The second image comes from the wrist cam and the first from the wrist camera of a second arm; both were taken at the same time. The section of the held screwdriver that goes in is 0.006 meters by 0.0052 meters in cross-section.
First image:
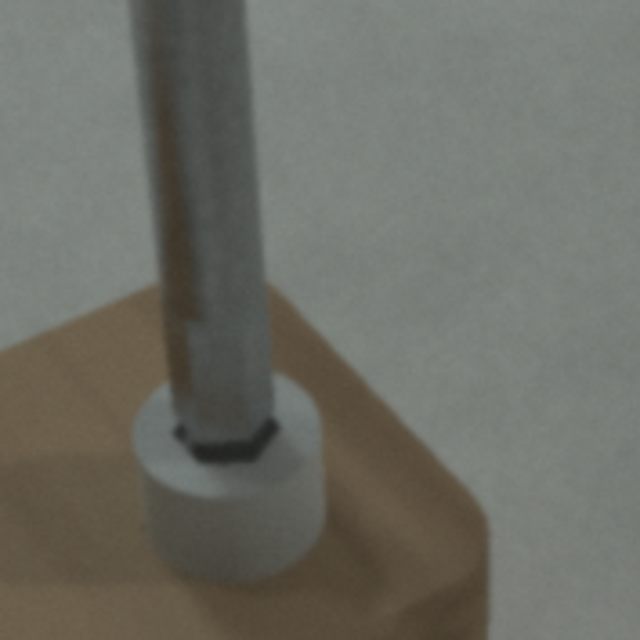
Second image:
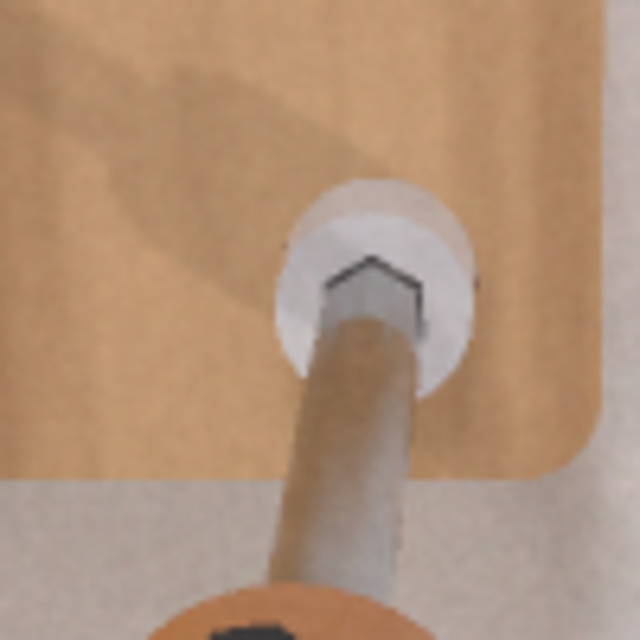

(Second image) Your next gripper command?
It's lined up and straight, so guide it straight in.
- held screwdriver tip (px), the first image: (224, 415)
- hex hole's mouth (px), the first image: (226, 429)
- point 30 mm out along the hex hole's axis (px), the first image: (188, 8)
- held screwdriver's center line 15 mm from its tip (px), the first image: (206, 218)
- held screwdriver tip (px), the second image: (372, 317)
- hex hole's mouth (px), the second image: (373, 312)
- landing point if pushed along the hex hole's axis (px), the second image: (373, 311)
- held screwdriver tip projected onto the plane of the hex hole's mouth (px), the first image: (225, 429)
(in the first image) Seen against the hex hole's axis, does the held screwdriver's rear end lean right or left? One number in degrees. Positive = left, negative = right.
0
